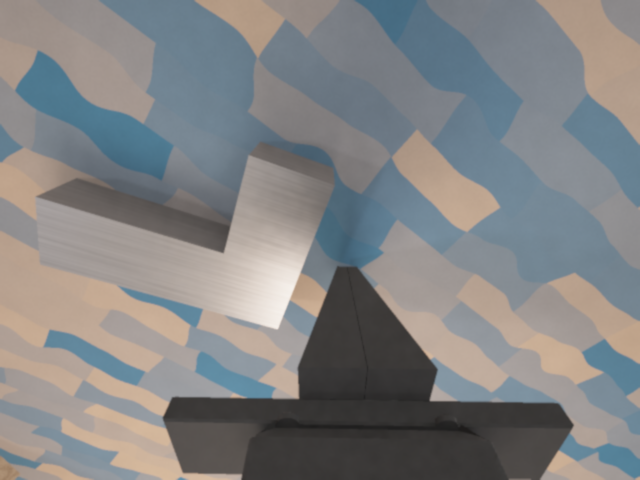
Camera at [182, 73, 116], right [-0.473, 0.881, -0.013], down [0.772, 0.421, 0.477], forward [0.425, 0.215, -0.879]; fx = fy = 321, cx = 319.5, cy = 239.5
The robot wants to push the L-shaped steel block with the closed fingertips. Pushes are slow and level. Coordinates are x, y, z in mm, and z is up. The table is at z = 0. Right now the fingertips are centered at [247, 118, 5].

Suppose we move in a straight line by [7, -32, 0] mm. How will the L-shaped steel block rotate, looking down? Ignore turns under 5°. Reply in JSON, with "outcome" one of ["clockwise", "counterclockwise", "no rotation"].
{"outcome": "no rotation"}

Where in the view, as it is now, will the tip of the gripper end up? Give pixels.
[269, 258]

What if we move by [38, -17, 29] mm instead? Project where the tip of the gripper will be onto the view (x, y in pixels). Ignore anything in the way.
[261, 377]

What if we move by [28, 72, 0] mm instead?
[441, 375]
